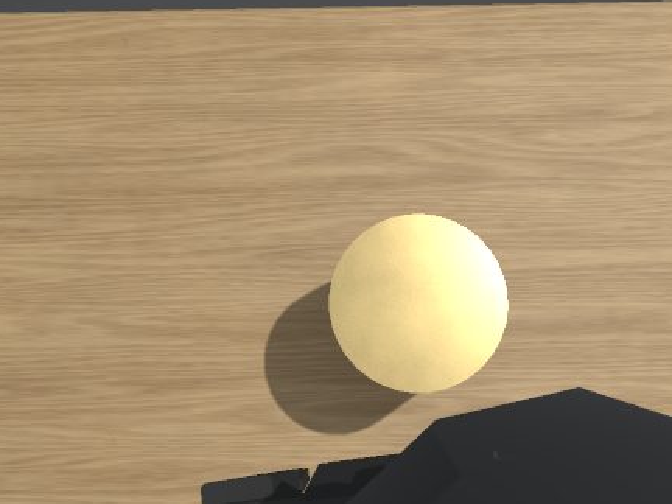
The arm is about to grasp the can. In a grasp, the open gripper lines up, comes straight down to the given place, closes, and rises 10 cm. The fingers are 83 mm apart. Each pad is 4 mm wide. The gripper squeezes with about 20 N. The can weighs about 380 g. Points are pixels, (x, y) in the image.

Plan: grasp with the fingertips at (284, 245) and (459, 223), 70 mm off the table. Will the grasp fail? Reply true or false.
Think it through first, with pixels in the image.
Way in: clear.
The fingers overlap it by 40 mm from their tips.
They meet a corner or a slope.
That's too steep for friction to hold.
Answer: true
